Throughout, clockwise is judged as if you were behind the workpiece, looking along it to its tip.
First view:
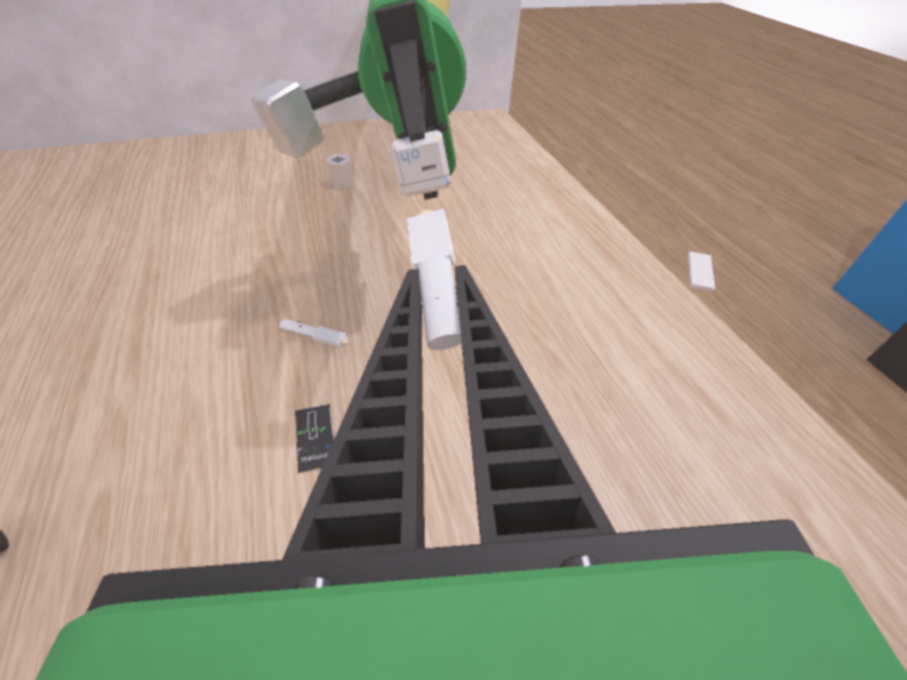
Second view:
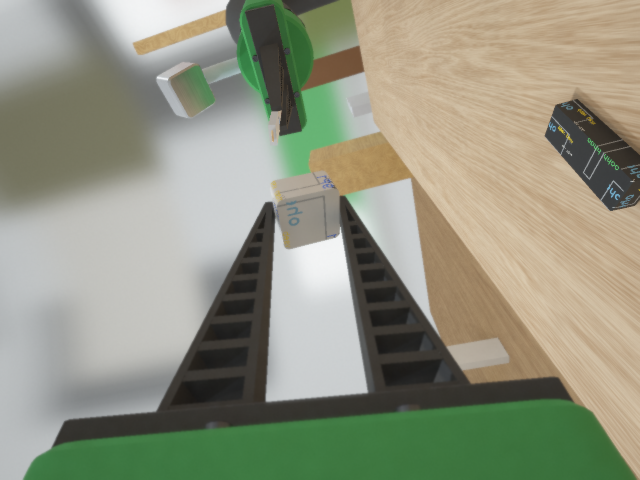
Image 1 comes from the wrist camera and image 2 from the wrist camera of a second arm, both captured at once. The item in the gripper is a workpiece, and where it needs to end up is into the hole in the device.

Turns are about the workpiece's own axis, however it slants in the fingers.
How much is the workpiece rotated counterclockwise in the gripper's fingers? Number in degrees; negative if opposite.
9
